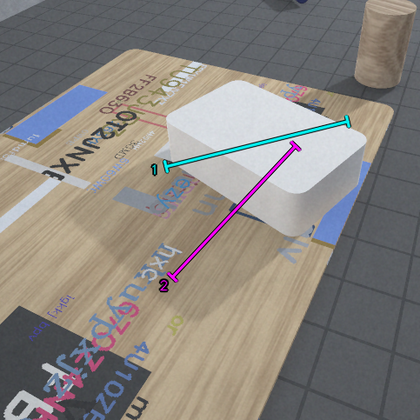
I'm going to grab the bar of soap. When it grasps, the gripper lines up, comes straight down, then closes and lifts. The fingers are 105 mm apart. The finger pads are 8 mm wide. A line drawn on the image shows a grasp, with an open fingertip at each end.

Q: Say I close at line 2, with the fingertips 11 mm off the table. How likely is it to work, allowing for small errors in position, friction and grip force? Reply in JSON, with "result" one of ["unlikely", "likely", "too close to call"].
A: {"result": "unlikely"}
